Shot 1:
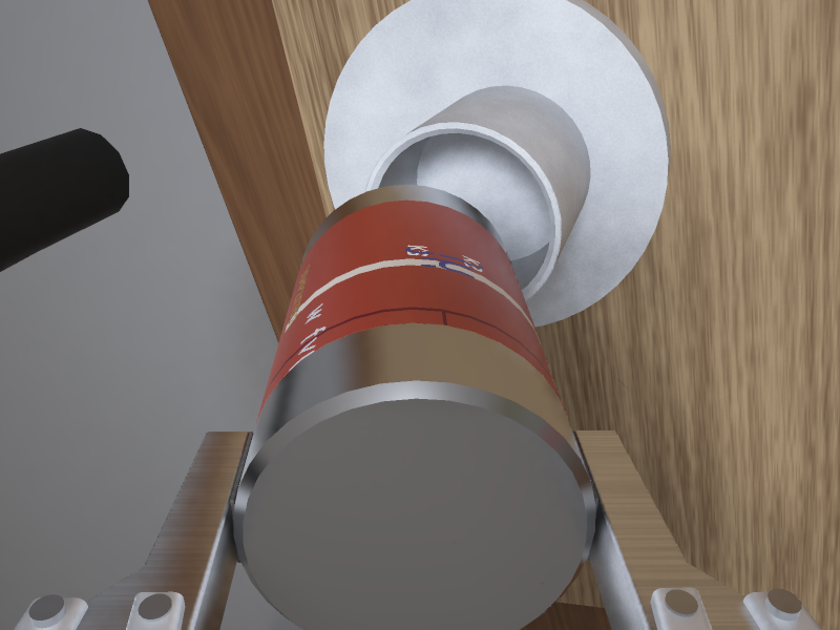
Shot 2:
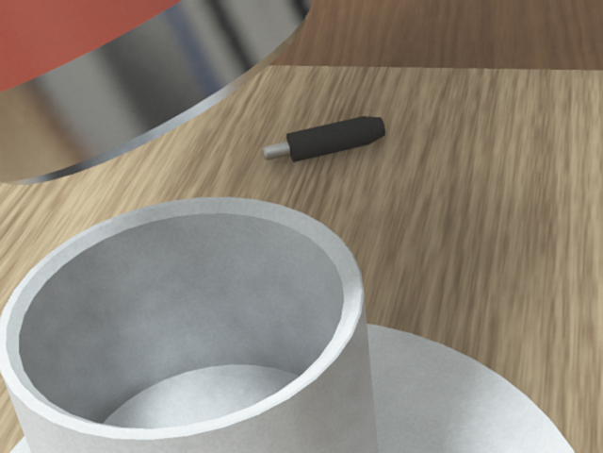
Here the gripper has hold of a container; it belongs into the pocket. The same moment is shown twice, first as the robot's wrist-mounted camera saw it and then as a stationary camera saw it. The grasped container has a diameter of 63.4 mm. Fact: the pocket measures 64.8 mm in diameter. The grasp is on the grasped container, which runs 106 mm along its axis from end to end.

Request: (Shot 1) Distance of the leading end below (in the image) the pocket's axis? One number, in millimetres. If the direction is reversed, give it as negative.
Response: 2

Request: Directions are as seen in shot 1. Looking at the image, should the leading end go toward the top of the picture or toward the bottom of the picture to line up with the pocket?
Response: Up
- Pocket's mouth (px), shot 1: (457, 226)
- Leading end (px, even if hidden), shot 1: (406, 284)
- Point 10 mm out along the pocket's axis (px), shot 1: (449, 236)
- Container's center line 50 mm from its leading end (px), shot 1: (409, 371)
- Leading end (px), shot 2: (150, 88)
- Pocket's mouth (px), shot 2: (179, 300)
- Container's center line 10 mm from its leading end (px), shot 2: (122, 37)
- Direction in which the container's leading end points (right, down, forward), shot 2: [0.43, 0.81, 0.40]
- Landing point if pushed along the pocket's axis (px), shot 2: (194, 295)
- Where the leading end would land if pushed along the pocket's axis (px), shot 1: (451, 232)

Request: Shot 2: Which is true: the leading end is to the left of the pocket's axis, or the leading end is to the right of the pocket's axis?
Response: Right

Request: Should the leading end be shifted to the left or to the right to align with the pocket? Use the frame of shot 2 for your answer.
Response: Left
